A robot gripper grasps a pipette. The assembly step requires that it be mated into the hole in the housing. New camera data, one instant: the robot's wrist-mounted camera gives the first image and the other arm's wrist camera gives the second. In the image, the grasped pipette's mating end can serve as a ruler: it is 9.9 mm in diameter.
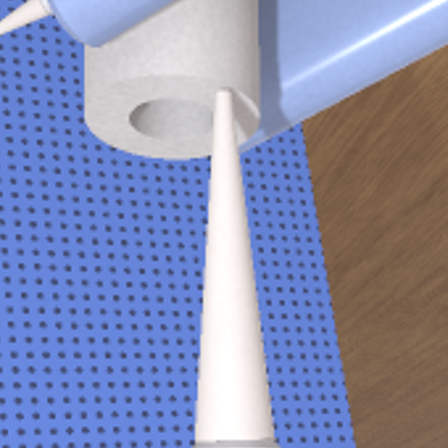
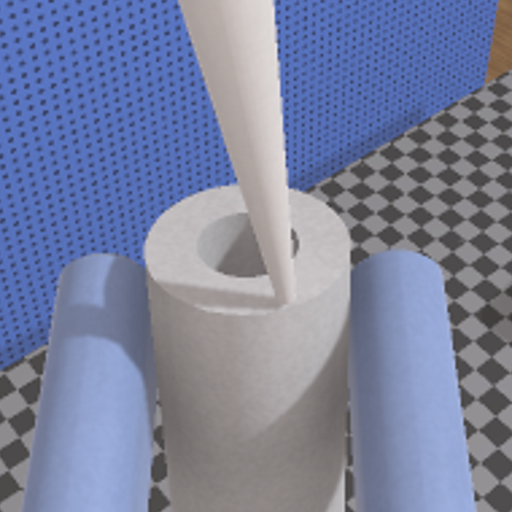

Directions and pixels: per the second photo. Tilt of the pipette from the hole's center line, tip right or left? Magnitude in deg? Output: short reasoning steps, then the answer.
Tip at [286, 298]
30 mm back along its center line: [233, 32]
If it were straight, that would be at [282, 36]
The difference has a component of 48.4 px left
At about 11.39 px/mm, that's 48.4 / 11.39 = 4.2 mm
Its tail end leans asin(4.2 / 30) = 8° that way, so its tip points right
Final answer: 8° right

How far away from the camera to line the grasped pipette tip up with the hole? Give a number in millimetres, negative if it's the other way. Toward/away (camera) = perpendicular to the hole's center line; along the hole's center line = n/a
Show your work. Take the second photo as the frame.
The second photo: tip at [286, 298], hole at [247, 243]
The first photo: tip at [223, 93], hole at [172, 120]
Let g be the gap along the axis, d the offset away from the second photo's camera, and s the offset to the right in the second photo
s ≈ 3.9 mm
In the second photo it looks -5.7 mm out along the axis: 0.78 g + 0.63 d - 0.01 s = -5.7
In the first photo it looks 6.2 mm across the axis (right is positive): -0.83 d - 0.56 s = 6.2
Solving: g = 0.9 mm, d = -10.1 mm
Final answer: 10.1

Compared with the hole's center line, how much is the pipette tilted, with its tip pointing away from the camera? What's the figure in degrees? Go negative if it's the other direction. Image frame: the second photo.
-3

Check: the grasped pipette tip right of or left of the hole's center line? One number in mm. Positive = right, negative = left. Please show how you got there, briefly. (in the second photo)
Tip at [286, 298], hole at [247, 243]
Gap along the axis ≈ 0.9 mm
Pushed straight in, it lands at [286, 304]
Its miss has a component of 37.0 px right
Scale that way ≈ 9.4 px/mm
Offset = 37.0 / 9.4 = 3.9 mm
Final answer: 3.9

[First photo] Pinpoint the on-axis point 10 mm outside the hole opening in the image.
[172, 193]

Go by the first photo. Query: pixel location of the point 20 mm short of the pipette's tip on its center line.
[228, 257]

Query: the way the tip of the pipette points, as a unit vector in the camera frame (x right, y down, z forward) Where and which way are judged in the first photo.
[-0.03, -1.00, -0.01]

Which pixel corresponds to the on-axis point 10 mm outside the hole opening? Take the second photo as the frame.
[244, 169]

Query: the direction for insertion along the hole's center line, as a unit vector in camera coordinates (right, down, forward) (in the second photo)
[0.03, 0.85, 0.52]

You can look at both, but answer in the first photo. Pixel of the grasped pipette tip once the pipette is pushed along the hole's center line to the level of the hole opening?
[223, 86]

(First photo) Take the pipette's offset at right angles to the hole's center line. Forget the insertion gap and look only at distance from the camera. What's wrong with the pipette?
Too close to the camera.

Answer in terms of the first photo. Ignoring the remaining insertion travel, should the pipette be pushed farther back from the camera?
Yes.
